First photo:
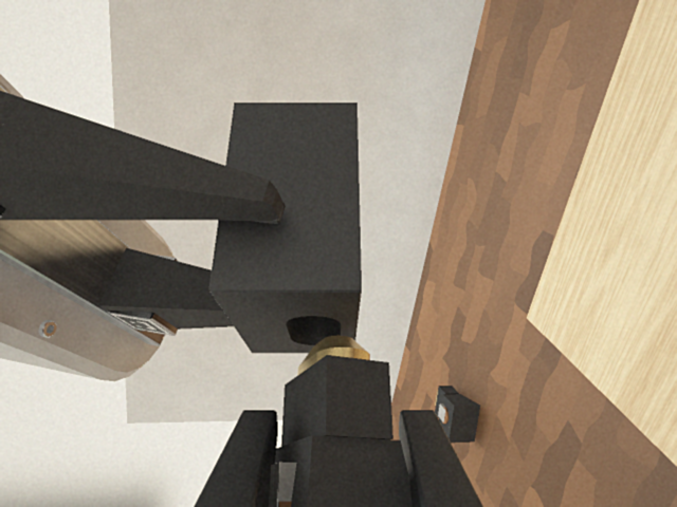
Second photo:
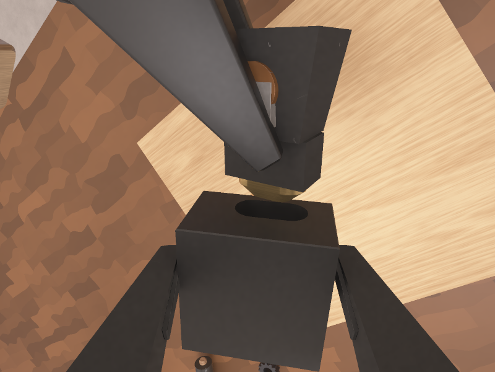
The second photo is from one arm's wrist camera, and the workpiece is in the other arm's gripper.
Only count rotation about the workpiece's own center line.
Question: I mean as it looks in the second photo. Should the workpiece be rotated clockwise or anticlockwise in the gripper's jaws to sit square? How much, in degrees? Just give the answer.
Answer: anticlockwise, 23°

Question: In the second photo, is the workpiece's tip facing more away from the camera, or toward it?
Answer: away

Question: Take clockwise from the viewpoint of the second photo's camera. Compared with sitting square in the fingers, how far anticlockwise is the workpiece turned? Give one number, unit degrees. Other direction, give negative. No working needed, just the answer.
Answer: -23

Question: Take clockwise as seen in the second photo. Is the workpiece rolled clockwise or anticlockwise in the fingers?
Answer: clockwise
